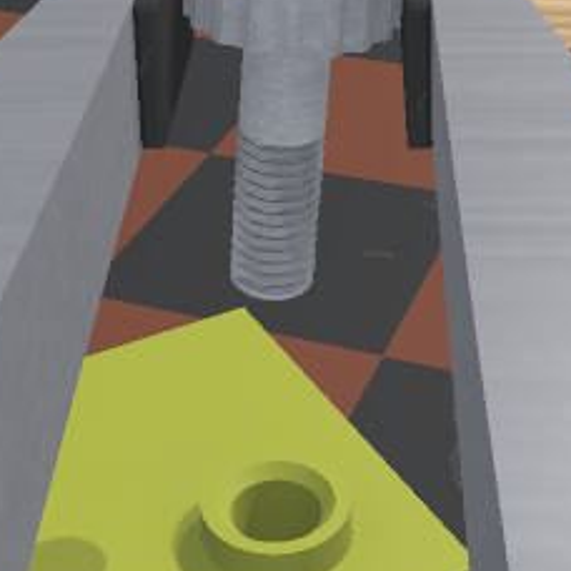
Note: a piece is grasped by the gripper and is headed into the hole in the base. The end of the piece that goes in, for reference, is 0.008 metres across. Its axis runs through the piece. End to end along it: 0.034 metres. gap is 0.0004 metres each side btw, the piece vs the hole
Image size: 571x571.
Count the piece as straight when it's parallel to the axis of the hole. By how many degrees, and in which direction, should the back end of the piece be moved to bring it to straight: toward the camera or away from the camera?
3°, away from the camera
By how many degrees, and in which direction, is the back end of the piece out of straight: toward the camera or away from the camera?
3°, toward the camera
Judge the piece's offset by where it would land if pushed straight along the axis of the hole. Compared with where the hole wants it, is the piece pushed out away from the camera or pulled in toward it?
Pushed out
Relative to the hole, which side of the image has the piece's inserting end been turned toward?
Left
